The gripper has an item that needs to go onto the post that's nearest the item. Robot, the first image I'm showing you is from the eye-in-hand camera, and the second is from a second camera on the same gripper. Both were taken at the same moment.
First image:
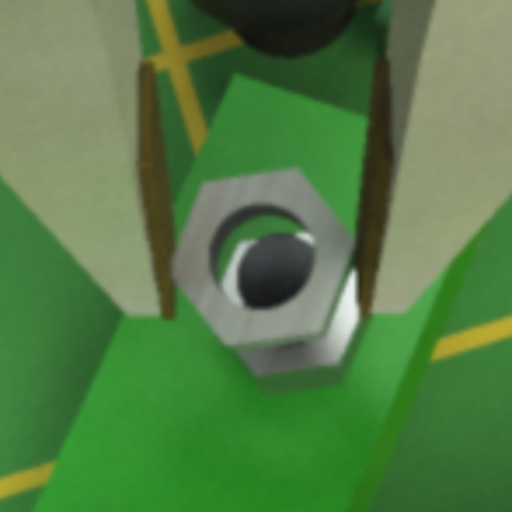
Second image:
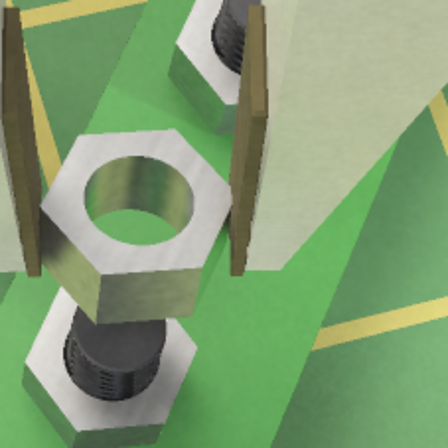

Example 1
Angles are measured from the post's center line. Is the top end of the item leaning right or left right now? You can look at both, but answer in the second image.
Left
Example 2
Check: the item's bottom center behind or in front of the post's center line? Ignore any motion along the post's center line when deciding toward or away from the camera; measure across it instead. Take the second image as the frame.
behind
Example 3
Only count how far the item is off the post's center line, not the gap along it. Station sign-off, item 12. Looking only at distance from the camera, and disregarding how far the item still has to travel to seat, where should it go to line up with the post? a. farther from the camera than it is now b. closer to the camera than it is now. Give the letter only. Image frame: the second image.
b
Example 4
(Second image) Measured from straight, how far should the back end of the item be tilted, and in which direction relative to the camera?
13°, toward the camera
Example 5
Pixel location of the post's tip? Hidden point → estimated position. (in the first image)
[280, 273]
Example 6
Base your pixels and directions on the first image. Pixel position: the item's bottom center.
[269, 267]
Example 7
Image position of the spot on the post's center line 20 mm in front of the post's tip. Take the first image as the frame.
[259, 202]
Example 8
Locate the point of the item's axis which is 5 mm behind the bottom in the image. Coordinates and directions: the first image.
[264, 261]
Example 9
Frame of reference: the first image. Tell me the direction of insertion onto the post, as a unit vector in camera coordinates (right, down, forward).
[0.12, 0.30, 0.95]
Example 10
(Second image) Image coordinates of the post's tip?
[120, 326]
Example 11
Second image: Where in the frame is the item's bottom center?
[131, 252]
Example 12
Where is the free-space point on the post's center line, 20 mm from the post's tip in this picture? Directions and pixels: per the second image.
[141, 255]
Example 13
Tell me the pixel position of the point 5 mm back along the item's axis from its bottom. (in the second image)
[136, 222]
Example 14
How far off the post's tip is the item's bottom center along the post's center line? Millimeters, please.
11.5 mm
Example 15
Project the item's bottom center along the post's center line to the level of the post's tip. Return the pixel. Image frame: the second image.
[120, 293]
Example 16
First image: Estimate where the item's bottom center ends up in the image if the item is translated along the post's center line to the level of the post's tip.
[280, 304]
